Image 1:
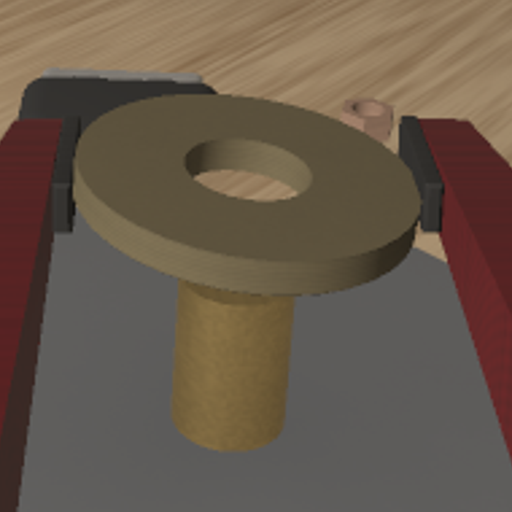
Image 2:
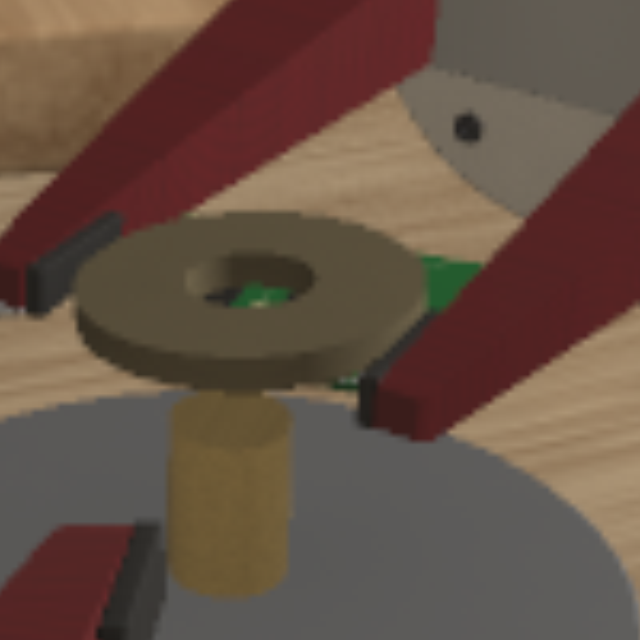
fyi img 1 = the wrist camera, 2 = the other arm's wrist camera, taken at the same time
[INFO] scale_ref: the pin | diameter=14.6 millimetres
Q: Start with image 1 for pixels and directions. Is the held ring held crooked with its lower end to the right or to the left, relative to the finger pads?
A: Left
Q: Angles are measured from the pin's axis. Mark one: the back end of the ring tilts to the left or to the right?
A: right
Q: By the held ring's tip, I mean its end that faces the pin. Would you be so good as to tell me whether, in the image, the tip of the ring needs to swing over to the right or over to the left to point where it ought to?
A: It needs to swing 4° over to the right.
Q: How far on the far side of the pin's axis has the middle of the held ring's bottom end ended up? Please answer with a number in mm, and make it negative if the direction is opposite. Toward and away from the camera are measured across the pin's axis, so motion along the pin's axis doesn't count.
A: -4.0
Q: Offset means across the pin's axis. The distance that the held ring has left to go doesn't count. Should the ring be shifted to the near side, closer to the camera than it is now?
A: No
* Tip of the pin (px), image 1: [237, 273]
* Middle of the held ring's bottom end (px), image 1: [243, 200]
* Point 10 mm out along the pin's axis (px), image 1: [242, 200]
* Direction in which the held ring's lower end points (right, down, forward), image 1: [-0.11, 0.95, 0.29]
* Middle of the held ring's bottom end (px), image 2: [251, 313]
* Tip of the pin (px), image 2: [230, 418]
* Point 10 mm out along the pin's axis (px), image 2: [232, 342]
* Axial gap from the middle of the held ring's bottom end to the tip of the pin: 12.1 mm
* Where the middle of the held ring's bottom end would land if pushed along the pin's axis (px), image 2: [248, 404]
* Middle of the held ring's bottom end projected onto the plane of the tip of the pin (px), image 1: [237, 290]
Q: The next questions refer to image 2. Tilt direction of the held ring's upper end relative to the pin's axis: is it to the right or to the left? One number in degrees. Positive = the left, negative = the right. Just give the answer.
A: 3
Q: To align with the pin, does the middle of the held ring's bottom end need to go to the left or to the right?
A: Left
